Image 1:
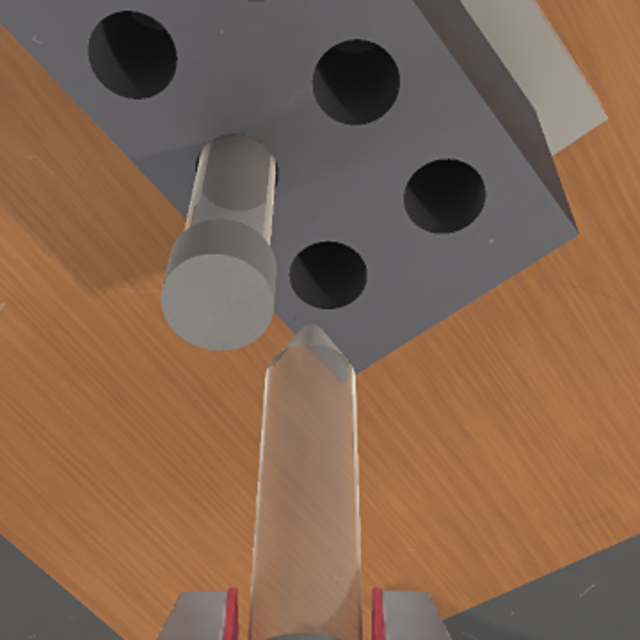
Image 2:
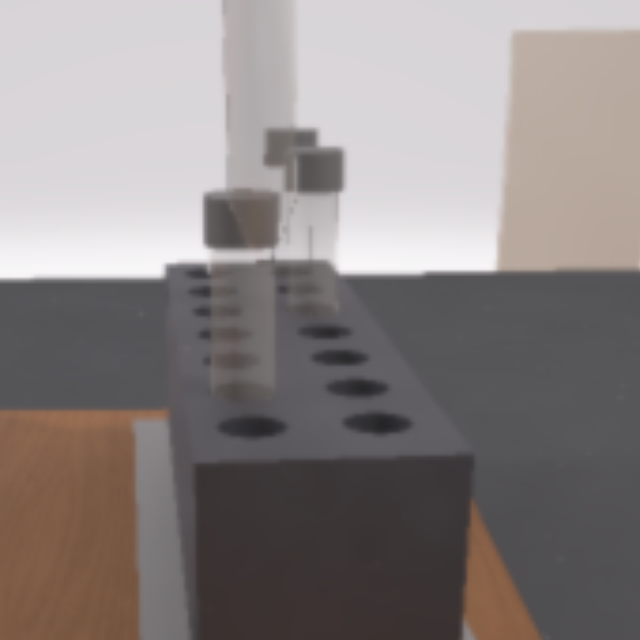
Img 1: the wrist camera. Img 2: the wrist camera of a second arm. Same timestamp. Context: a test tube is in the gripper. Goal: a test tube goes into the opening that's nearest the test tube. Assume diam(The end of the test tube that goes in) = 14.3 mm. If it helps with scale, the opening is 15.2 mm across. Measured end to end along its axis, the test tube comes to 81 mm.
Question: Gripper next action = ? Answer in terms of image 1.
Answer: Tilt the test tube's back end 2.8° nearer to the camera, pivoting on its leading end. Shift the test tube 2.9 mm to the right and 8.9 mm further from the camera. Then push it straight in.
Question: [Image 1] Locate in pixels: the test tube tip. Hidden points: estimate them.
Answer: [311, 332]
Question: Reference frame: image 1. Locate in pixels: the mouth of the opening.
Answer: [328, 276]
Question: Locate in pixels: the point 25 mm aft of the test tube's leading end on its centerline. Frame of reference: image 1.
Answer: [309, 431]
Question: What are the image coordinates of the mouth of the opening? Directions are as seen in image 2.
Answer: [252, 426]
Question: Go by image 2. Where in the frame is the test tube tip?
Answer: [264, 261]
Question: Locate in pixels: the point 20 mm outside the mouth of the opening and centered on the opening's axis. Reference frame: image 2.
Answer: [252, 335]
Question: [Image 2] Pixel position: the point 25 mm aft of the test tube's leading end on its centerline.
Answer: [261, 139]
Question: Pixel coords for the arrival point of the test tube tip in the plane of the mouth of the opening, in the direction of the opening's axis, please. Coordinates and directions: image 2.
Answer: [263, 414]
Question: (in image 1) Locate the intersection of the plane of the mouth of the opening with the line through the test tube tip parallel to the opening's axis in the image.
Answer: [313, 234]
